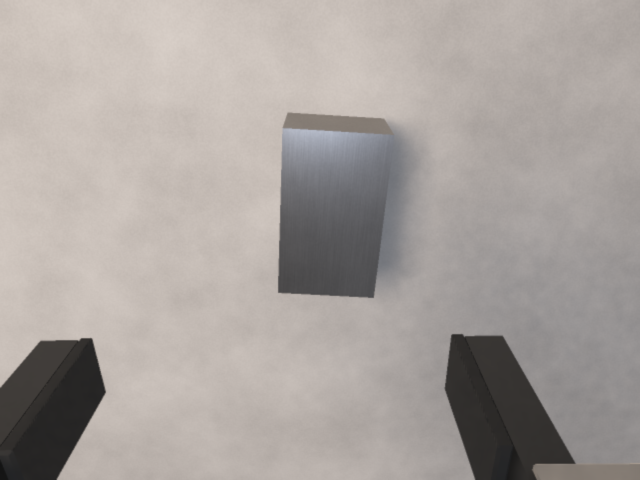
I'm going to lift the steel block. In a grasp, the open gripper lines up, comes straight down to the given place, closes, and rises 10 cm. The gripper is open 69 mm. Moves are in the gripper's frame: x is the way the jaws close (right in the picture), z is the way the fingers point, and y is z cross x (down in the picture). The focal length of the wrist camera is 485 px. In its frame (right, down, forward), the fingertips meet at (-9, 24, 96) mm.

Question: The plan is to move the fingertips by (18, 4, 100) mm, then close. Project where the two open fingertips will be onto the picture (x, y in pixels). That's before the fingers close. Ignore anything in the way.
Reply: (253, 205) and (430, 202)

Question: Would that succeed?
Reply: No

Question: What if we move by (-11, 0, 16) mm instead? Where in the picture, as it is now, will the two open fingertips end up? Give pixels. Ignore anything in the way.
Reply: (78, 320) and (380, 317)

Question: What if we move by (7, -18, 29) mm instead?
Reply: (164, 224) and (453, 220)

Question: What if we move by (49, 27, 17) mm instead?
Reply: (343, 404) and (615, 402)
